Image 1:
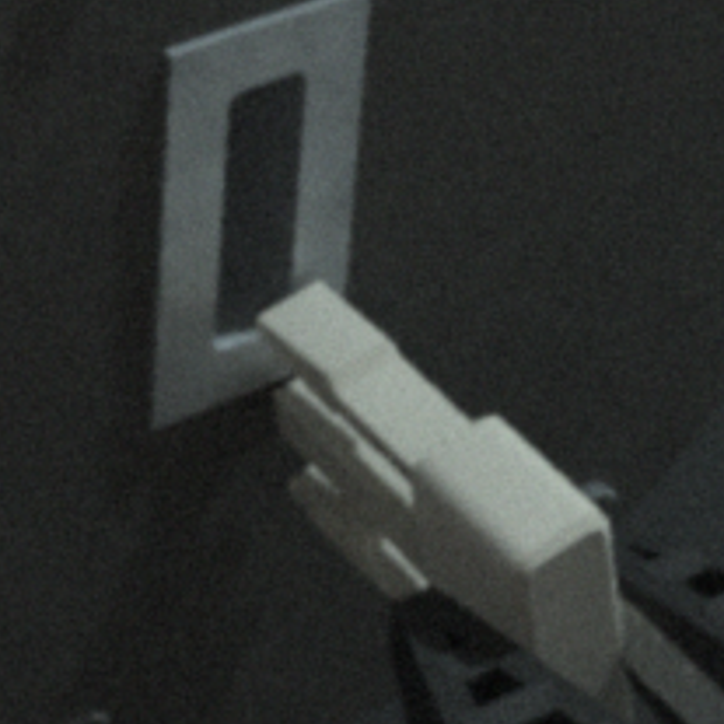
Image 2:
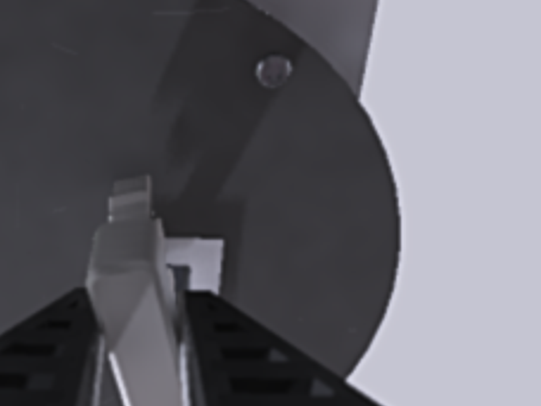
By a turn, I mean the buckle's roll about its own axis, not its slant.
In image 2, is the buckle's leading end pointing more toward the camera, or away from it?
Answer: Away

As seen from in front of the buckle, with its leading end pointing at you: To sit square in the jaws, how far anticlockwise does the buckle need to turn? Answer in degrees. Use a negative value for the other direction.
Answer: 14

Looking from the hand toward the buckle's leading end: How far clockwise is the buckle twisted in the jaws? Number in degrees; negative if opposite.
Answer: -14

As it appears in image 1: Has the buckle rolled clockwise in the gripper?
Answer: No
